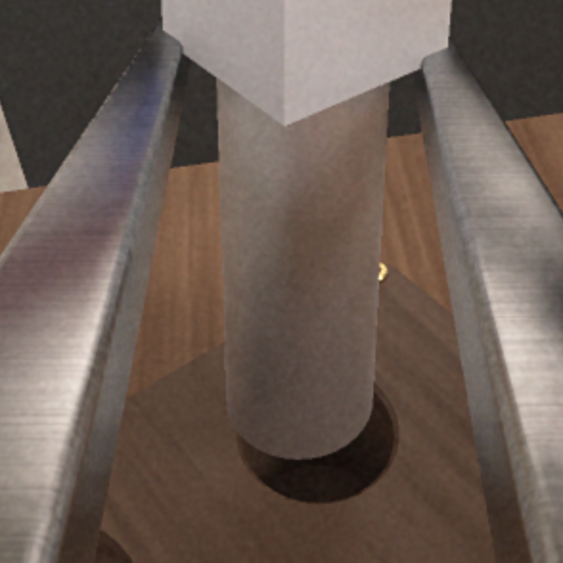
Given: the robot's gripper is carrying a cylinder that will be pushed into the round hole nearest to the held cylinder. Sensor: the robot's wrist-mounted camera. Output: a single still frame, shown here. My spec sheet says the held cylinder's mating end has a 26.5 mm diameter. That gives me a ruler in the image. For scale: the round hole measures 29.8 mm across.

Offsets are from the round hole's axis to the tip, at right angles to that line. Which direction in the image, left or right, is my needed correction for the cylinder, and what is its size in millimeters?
Right, 4 mm
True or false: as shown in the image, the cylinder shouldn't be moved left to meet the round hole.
True
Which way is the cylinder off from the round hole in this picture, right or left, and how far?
Left, 4 mm
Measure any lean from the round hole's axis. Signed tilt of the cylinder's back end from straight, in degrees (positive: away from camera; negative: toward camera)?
+1.8°
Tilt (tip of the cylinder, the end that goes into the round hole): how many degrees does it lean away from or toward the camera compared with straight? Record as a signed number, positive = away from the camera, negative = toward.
-1.8°
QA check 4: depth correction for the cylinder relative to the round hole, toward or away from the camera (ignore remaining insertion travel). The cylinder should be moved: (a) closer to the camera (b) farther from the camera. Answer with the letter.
b
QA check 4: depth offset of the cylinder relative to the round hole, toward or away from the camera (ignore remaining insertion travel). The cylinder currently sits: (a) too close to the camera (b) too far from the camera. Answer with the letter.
a
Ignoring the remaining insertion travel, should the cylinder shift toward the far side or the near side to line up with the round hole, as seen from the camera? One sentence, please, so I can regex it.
It should shift toward the far side.
